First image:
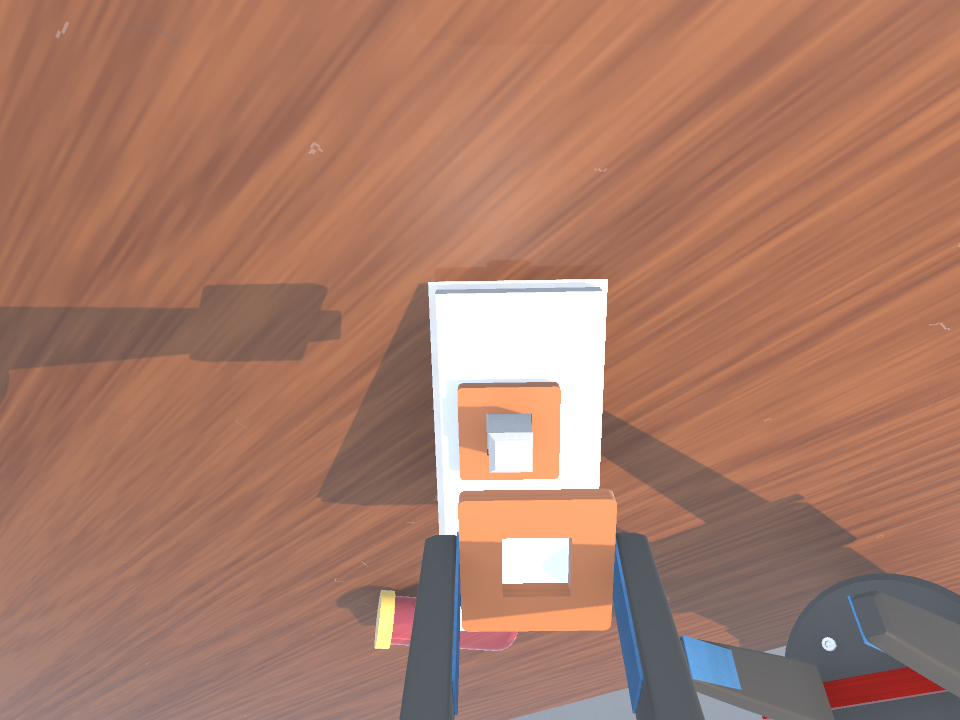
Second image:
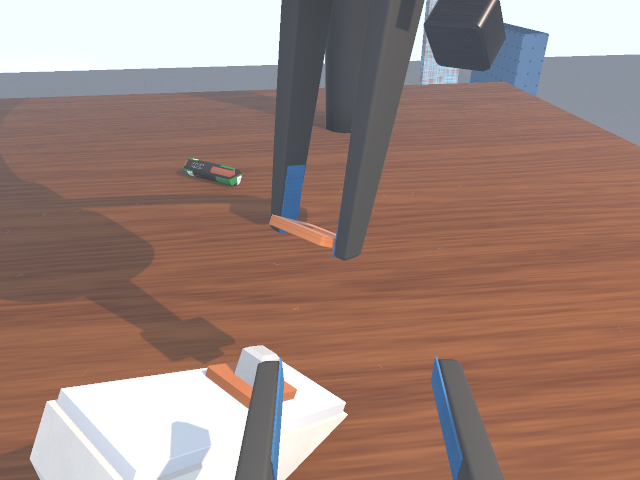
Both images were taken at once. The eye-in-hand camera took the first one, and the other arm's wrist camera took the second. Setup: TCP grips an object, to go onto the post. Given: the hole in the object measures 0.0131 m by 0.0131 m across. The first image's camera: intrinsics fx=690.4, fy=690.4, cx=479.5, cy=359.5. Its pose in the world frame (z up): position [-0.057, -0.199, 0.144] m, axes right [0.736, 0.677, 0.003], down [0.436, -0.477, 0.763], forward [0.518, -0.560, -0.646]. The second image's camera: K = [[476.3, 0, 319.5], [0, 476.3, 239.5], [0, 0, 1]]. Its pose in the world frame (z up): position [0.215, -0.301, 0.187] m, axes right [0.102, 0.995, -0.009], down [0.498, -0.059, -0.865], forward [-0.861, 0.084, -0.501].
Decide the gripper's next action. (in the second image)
Move the object 5.3 mm to the left and 2.2 mm toward the viewer. Then push it straight on.
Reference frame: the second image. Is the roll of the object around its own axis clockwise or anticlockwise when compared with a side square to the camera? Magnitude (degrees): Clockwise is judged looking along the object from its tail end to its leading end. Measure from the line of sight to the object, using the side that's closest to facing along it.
35 degrees clockwise
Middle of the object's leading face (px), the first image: (535, 555)
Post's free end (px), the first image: (510, 455)
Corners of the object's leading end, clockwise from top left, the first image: (458, 489), (613, 487), (607, 616), (462, 617)
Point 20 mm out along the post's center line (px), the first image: (513, 492)
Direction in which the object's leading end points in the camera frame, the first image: [0.01, -0.32, 0.95]
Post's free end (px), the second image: (262, 350)
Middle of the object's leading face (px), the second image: (314, 238)
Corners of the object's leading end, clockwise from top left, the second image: (267, 223), (308, 232), (358, 253), (321, 246)
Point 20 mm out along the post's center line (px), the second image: (277, 307)
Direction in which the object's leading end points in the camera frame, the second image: [-0.33, 0.94, 0.09]
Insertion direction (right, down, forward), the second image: [-0.33, 0.94, 0.09]
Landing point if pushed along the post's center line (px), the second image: (274, 352)
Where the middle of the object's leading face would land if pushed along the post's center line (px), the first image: (522, 439)
